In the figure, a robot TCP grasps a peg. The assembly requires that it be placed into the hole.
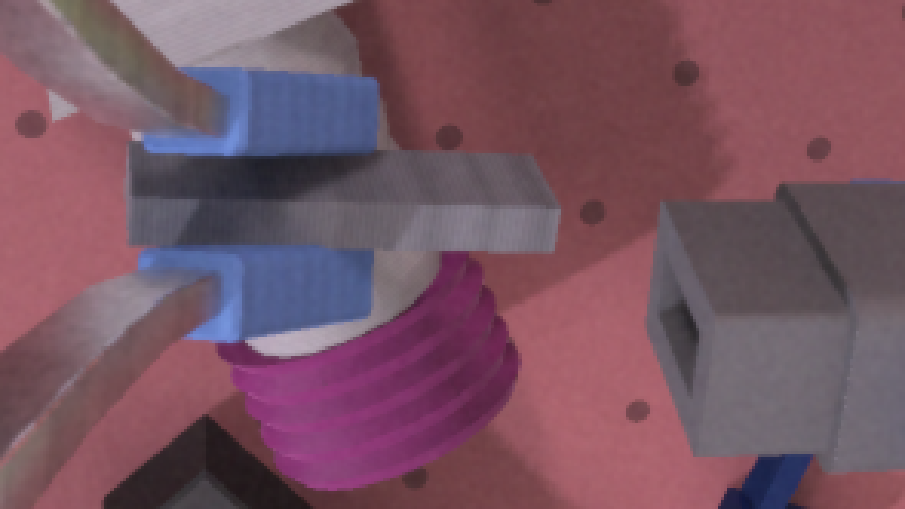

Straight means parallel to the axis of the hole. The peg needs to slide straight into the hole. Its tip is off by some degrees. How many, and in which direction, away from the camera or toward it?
6.8 degrees, away from the camera.

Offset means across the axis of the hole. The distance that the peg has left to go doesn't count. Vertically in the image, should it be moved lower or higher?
Lower

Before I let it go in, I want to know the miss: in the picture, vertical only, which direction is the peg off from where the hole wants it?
Up

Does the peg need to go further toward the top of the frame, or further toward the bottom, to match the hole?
Further toward the bottom

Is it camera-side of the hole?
No.
